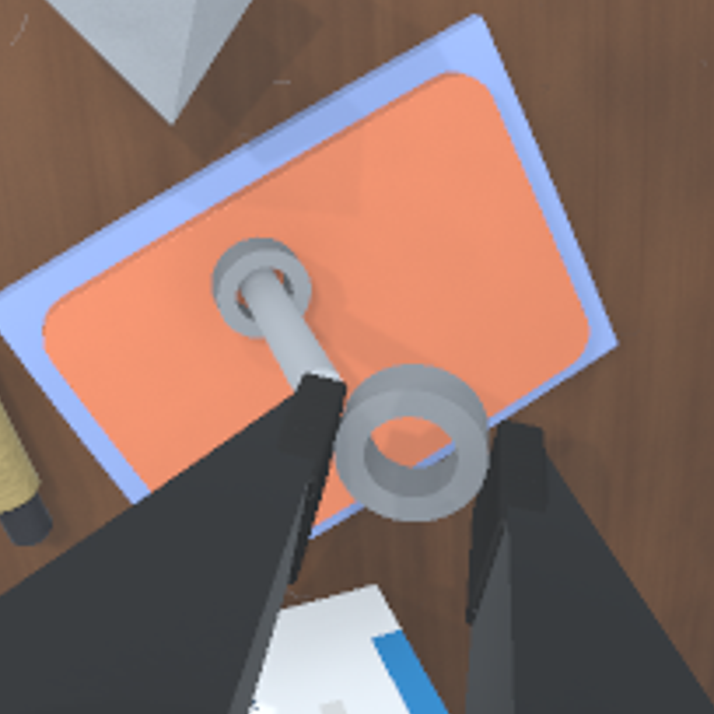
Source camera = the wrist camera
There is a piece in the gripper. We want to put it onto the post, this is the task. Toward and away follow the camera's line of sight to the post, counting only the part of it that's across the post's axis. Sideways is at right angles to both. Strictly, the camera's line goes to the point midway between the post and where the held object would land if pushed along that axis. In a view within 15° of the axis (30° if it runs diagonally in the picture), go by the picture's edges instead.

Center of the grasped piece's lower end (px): (415, 429)
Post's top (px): (320, 390)
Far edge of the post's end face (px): (331, 406)
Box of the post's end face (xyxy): [297, 368, 343, 411]
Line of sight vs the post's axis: 33 deg
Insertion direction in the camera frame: [-0.36, -0.31, 0.88]
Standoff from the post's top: 39.2 mm
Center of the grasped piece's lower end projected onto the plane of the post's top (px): (334, 315)
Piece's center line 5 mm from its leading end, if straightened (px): (428, 447)
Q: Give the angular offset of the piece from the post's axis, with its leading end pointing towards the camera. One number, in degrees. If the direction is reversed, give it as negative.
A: -15
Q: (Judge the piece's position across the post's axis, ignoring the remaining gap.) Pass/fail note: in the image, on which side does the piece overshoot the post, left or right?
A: Right
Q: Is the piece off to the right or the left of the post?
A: It's off to the right.
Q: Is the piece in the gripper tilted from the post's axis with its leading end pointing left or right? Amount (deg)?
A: 21 deg right
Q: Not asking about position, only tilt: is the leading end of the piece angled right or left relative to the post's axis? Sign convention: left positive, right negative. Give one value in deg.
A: -21
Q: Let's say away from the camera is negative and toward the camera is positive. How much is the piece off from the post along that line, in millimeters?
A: +11.4 mm
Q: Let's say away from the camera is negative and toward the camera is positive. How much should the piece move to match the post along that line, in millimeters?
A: -11.4 mm
